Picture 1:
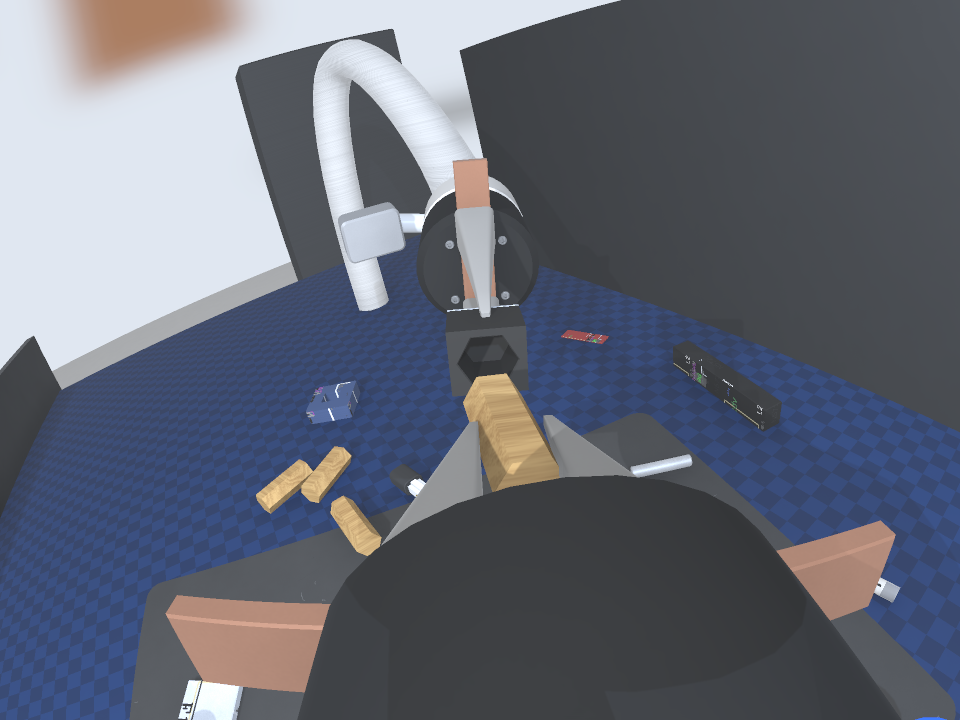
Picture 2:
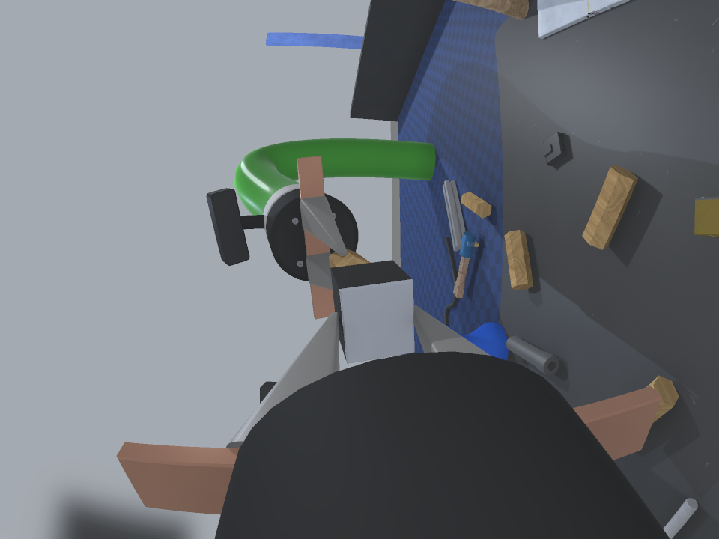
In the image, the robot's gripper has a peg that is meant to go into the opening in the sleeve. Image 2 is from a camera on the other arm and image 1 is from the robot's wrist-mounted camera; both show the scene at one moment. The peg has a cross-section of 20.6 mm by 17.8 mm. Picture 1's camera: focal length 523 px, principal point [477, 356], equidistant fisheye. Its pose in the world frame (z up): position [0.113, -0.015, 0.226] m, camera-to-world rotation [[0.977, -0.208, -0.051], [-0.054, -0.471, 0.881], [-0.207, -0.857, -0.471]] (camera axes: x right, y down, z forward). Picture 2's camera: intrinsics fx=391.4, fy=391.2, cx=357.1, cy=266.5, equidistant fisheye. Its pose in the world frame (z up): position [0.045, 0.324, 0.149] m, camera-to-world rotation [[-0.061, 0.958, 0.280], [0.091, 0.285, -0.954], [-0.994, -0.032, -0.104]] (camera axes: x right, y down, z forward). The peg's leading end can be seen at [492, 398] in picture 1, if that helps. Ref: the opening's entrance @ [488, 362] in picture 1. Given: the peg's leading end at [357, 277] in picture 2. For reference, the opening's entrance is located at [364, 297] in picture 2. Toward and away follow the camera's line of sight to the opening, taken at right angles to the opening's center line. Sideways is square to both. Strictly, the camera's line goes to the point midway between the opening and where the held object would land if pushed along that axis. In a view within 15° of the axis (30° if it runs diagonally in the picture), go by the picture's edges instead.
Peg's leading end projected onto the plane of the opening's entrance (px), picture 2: [369, 296]
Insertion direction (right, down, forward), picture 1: [-0.03, -0.39, 0.92]
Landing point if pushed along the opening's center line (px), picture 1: [488, 366]
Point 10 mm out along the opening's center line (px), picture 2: [360, 289]
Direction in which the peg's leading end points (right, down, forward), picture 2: [0.17, 0.15, -0.97]

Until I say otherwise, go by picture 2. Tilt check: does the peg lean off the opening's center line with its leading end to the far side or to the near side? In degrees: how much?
Near side, 7°

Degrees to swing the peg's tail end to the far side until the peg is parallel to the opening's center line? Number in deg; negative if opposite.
-7
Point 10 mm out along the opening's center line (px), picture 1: [489, 372]
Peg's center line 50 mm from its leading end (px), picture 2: [344, 262]

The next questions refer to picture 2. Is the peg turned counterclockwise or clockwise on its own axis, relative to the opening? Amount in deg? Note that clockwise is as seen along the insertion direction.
Clockwise, 2°
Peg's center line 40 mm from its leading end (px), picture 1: [520, 462]

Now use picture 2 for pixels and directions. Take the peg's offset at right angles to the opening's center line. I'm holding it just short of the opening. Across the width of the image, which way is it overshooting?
To the right.

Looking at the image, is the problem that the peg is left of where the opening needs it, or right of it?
It's right of it.

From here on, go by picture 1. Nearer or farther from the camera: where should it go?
nearer

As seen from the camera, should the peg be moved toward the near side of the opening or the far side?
near
